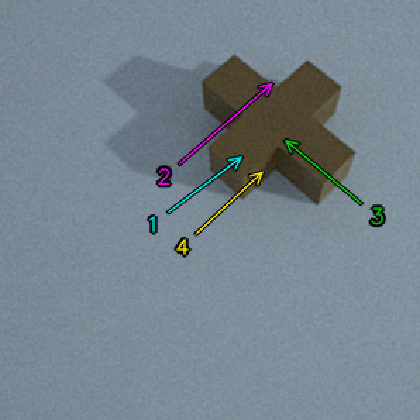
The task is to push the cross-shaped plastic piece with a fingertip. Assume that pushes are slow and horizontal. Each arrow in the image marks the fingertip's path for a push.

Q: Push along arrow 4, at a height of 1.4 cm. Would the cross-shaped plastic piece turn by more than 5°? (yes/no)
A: yes
